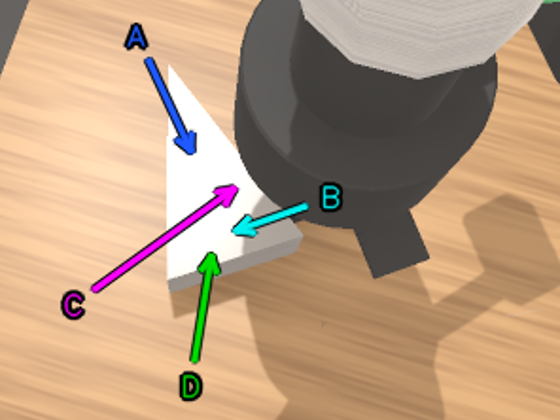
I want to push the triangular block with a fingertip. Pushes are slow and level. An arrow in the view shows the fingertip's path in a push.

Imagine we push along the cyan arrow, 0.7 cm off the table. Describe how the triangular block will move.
It slides, and turns clockwise by about 30° (seen from above).
